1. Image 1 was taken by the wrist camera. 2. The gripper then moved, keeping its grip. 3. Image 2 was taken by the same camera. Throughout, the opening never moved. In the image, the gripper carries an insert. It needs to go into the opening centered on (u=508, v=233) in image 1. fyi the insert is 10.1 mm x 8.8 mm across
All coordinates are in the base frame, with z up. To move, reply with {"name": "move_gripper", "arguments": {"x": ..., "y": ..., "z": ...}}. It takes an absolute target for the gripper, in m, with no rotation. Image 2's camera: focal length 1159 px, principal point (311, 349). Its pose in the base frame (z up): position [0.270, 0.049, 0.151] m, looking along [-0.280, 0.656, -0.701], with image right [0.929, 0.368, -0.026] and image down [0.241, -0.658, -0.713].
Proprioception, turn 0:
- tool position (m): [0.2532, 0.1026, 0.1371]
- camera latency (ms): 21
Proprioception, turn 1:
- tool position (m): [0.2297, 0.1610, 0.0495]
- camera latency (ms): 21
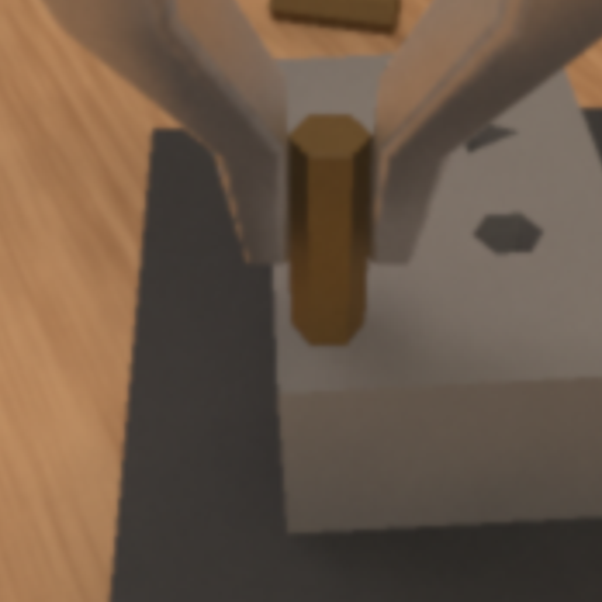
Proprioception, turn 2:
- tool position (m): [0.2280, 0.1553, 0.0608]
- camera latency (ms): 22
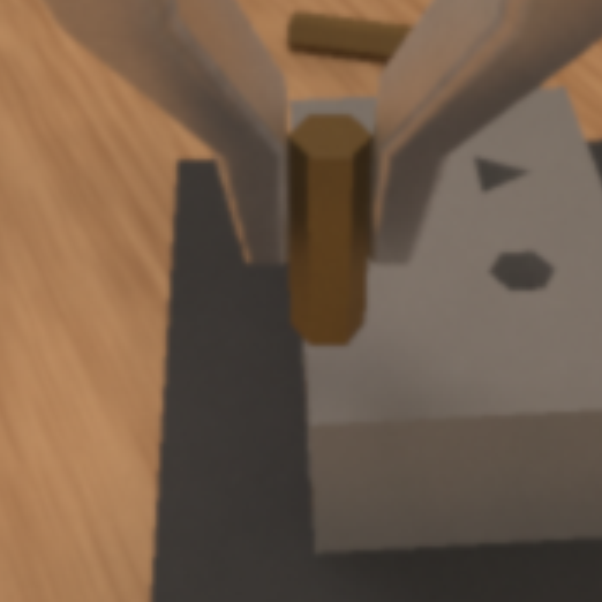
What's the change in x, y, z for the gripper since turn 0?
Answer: [-0.0252, 0.0527, -0.0763]
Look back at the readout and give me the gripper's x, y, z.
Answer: [0.2280, 0.1553, 0.0608]
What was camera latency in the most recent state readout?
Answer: 22 ms
